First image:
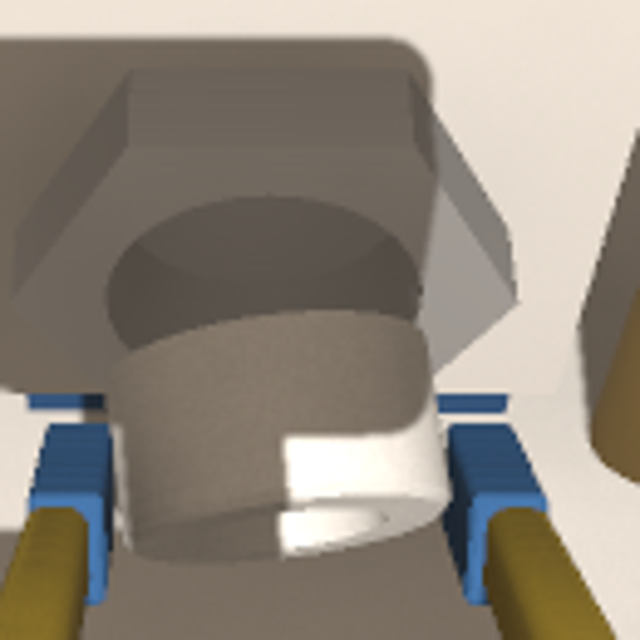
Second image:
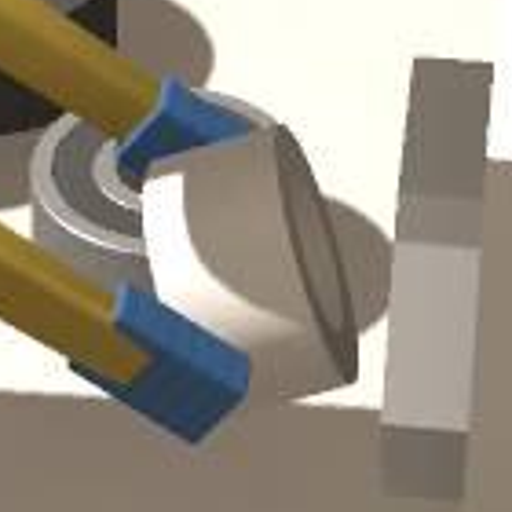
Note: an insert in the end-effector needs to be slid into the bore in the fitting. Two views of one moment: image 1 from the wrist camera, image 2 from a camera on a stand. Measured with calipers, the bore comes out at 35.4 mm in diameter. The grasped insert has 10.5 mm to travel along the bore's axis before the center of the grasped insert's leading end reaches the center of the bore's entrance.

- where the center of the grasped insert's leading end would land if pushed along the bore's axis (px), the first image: x=263, y=289
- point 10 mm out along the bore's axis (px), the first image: x=265, y=376
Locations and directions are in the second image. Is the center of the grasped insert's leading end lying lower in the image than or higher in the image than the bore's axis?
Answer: higher
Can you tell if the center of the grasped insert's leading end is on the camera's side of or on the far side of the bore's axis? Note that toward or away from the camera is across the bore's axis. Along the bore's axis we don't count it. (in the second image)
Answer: camera's side
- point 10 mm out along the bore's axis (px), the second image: x=320, y=268
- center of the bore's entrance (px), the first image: x=263, y=304
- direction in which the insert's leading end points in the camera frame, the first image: [-0.12, -0.97, 0.21]
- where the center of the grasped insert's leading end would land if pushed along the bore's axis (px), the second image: x=398, y=259
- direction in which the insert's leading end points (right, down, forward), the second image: [0.95, -0.29, -0.15]
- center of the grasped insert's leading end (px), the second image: x=317, y=253
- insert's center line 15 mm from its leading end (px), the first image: x=283, y=501
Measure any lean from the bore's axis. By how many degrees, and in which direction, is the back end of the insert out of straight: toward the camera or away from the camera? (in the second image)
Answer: 7°, away from the camera
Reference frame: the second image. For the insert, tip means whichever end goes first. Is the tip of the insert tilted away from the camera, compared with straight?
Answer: No
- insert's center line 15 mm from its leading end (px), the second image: x=207, y=283
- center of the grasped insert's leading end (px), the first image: x=265, y=365
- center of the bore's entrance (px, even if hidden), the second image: x=397, y=275
